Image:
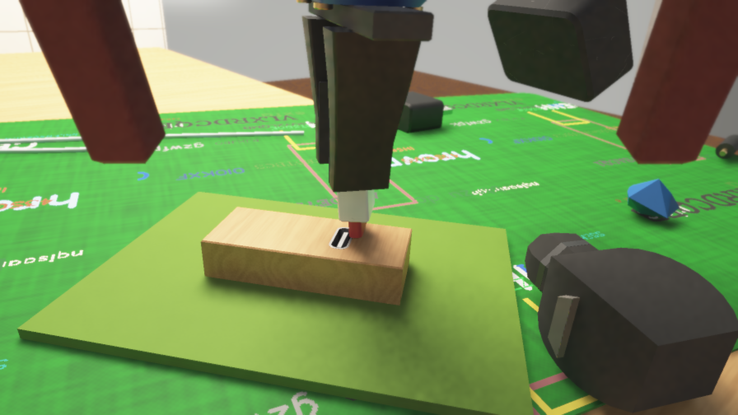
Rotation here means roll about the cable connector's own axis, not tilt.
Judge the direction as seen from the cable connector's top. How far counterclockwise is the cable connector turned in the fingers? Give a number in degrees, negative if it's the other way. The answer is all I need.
-24

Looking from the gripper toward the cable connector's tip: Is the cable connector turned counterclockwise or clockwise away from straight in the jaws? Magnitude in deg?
Clockwise, 24°
